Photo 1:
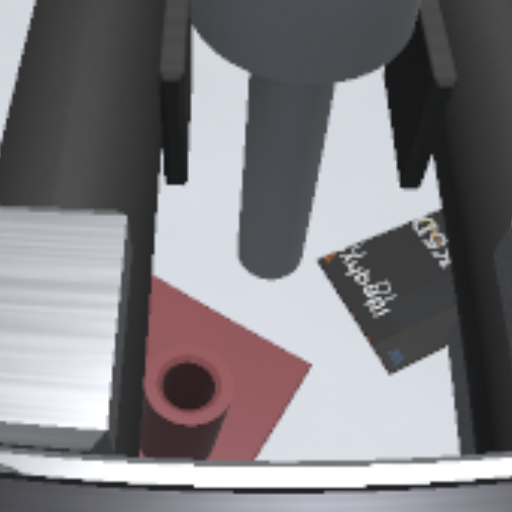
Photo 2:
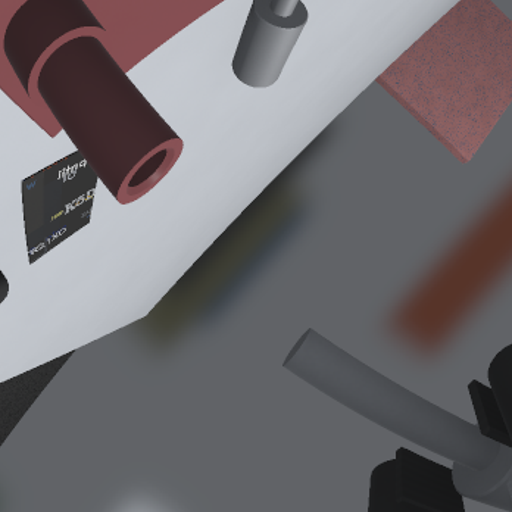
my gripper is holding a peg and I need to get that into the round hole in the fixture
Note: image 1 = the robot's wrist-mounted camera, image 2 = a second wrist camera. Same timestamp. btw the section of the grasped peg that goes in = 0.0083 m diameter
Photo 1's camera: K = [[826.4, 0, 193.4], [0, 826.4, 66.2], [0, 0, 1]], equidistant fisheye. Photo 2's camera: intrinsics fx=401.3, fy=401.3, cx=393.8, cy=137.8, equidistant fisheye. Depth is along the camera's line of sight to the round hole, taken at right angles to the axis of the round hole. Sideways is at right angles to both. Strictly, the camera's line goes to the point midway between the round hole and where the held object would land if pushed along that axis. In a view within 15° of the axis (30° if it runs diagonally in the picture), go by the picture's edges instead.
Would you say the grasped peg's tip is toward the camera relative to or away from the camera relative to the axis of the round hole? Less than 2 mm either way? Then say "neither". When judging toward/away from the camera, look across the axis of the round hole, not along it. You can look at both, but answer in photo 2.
away
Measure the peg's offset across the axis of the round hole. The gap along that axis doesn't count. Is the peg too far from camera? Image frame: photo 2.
Yes
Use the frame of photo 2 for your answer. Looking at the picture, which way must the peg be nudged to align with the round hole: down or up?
Up
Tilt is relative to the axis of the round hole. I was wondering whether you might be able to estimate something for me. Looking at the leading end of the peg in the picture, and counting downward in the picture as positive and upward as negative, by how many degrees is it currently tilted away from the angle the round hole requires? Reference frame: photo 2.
+4°
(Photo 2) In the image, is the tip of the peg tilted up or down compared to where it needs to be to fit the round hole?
down
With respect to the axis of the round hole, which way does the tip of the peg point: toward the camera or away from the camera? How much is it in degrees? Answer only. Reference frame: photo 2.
away, 6°
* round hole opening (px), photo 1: (189, 383)
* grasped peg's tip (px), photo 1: (269, 251)
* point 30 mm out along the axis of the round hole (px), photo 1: (211, 291)
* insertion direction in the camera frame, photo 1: [-0.10, 0.71, 0.69]
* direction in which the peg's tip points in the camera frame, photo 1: [0.01, 0.68, 0.73]
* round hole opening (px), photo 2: (150, 171)
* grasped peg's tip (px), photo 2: (296, 346)
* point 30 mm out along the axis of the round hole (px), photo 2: (288, 307)
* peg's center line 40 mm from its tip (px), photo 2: (475, 448)
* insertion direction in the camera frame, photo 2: [-0.73, -0.69, -0.05]
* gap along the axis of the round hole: 36.2 mm
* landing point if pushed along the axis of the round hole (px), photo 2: (140, 197)
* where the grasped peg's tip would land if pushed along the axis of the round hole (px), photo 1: (230, 370)
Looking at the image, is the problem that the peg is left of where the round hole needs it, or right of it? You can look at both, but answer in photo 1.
It's right of it.
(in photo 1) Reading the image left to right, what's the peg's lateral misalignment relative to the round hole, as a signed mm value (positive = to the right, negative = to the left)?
+5.8 mm
